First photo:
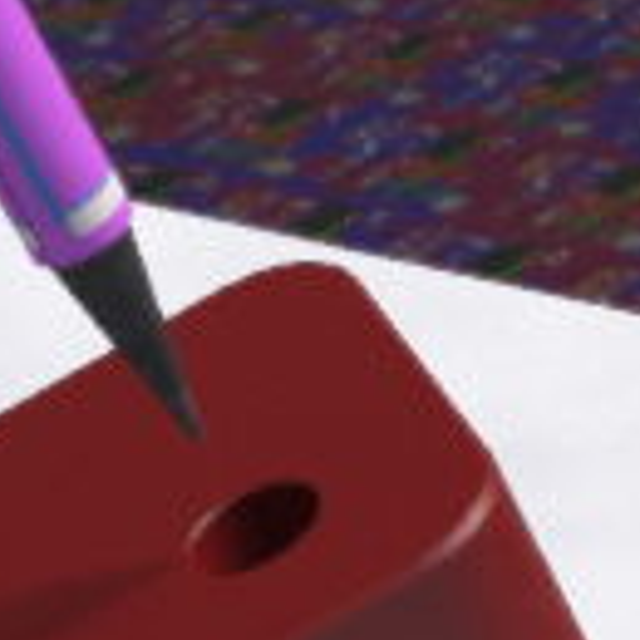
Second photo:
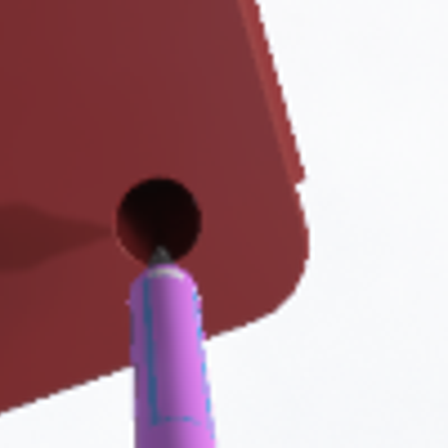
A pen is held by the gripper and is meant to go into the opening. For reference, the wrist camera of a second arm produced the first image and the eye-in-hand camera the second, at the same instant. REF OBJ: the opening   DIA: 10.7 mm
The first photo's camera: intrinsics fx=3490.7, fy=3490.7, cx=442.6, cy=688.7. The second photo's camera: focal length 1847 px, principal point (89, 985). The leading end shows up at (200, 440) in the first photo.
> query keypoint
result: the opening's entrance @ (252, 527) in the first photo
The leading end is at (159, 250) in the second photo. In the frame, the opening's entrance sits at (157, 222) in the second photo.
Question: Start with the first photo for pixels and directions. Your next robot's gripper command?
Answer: It's lined up and straight, so guide it straight in.
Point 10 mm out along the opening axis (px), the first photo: (193, 422)
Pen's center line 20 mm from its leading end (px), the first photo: (73, 217)
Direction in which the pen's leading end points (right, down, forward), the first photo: [0.40, 0.74, 0.54]
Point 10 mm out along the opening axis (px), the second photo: (159, 247)
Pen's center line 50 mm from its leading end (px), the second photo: (171, 402)
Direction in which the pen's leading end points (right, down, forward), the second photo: [0.00, -0.62, 0.78]
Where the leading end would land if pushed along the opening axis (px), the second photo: (157, 228)
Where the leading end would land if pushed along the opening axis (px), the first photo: (252, 532)
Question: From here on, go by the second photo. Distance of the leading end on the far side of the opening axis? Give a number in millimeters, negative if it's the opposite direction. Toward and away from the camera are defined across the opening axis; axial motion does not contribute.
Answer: 1
